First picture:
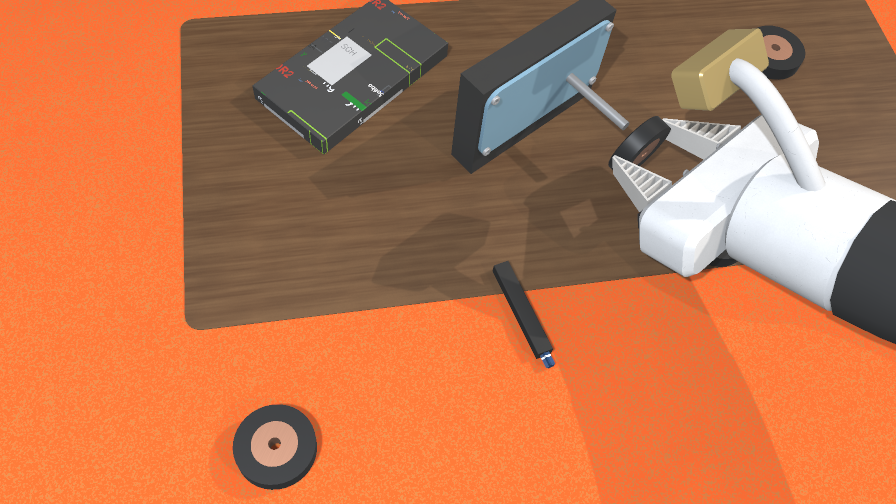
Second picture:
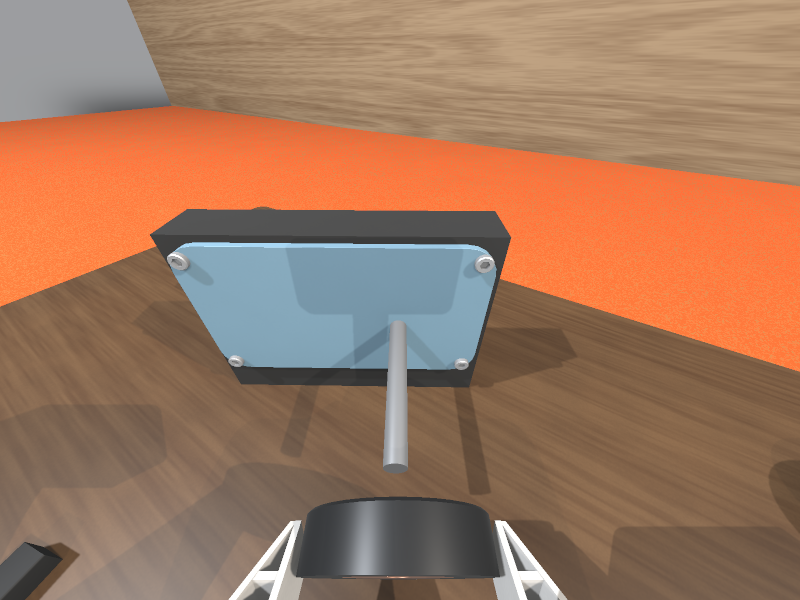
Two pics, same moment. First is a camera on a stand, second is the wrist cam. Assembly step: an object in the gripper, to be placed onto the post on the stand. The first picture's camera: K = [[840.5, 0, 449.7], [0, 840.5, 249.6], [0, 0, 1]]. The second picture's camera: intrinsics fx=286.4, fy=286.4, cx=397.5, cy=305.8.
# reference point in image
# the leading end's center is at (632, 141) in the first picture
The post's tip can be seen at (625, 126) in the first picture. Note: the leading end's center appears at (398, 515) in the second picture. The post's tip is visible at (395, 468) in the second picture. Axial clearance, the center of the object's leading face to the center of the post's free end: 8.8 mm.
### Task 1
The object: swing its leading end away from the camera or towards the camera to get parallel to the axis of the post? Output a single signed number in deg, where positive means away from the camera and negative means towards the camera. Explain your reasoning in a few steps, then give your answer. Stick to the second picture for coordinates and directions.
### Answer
If it were straight, the object would be seen about 77° from end-on
It's seen about 82° from end-on
Its back end leans 82 - 77 = 5° away from the camera, so its leading end points towards the camera
Answer: +5
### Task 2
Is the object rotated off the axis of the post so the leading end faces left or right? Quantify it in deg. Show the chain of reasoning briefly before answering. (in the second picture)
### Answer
Leading end at (398, 515)
10 mm back along its center line: (398, 565)
If it were straight, that would be at (397, 564)
The difference has a component of 0.7 px right
At about 4.04 px/mm, that's 0.7 / 4.04 = 0.2 mm
Its back end leans asin(0.2 / 10) = 1° that way, so its leading end points left
Answer: left, 1°
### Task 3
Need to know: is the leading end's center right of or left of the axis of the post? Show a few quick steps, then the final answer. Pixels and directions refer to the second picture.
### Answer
Leading end at (398, 515), post at (395, 468)
Gap along the axis ≈ 8.8 mm
Pushed straight on, it lands at (398, 479)
Its miss has a component of 3.3 px right
Scale that way ≈ 3.49 px/mm
Offset = 3.3 / 3.49 = 0.9 mm
Answer: right
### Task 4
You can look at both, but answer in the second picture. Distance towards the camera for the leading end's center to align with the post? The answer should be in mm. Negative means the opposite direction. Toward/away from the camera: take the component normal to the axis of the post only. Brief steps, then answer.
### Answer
The second picture: leading end at (398, 515), post at (395, 468)
The first picture: leading end at (632, 141), post at (625, 126)
Let g be the gap along the axis, d the offset away from the second picture's camera, and s the offset to the right in the second picture
s ≈ 0.9 mm
In the second picture it looks 11.2 mm out along the axis: 0.94 g + 0.34 d = 11.2
In the first picture it looks 4.5 mm across the axis (down is positive): 0.62 d - 0.78 s = 4.5
Solving: g = 8.9 mm, d = 8.4 mm
Answer: +8.4
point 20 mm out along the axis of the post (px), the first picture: (646, 144)
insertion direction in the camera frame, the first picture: [-0.65, -0.68, 0.34]
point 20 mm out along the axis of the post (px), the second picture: (393, 565)
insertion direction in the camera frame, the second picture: [0.02, -0.65, 0.76]
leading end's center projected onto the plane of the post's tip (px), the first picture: (623, 133)
